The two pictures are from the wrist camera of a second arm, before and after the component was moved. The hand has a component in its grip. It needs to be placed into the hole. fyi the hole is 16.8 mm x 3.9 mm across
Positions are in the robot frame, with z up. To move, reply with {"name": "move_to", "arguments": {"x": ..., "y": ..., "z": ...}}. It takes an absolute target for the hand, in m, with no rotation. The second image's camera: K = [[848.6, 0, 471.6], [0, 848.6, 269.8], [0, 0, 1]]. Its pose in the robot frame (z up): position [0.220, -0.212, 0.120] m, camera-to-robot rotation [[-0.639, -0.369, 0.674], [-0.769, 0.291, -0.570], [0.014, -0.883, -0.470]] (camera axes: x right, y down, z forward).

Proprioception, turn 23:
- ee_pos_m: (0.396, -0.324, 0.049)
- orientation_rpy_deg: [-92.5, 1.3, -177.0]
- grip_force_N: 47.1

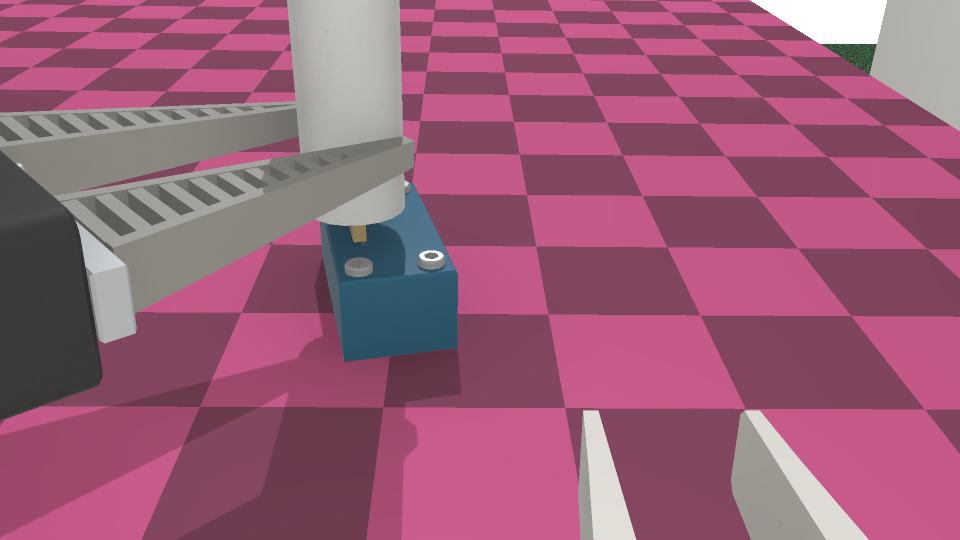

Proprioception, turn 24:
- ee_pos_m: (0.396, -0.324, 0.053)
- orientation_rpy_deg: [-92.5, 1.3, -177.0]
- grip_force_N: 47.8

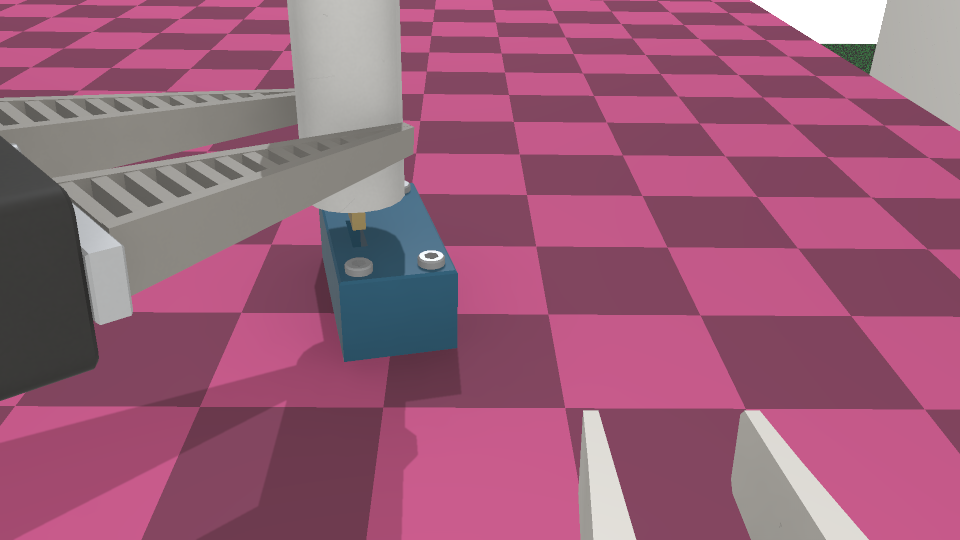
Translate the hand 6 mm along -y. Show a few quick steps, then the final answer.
Now at (0.396, -0.324, 0.053)
Move by (0.000, -0.006, 0.000)
x: 0.396 + 0.000 = 0.396
y: -0.324 - 0.006 = -0.330
z: 0.053 + 0.000 = 0.053
Answer: {"name": "move_to", "arguments": {"x": 0.396, "y": -0.330, "z": 0.053}}
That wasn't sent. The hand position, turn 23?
(0.396, -0.324, 0.049)
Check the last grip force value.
47.8 N
